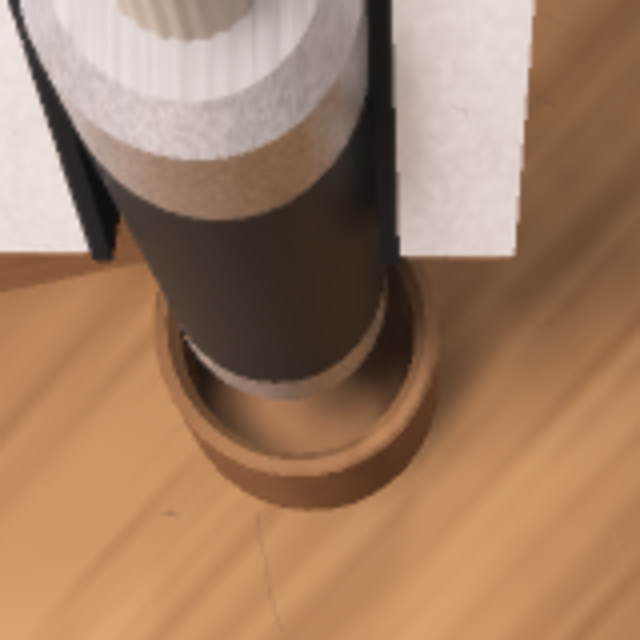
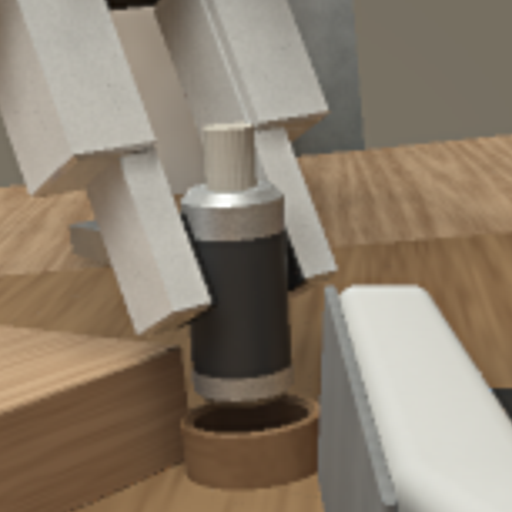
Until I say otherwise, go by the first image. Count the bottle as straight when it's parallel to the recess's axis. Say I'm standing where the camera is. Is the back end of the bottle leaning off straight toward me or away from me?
Toward
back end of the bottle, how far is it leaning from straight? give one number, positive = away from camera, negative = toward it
-3°
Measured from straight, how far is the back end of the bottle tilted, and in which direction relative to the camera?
3°, toward the camera
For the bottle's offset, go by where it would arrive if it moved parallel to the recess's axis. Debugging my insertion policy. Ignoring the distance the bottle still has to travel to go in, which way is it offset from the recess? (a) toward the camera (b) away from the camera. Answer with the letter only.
b
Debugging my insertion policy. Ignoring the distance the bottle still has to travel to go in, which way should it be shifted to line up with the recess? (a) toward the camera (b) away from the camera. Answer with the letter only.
a
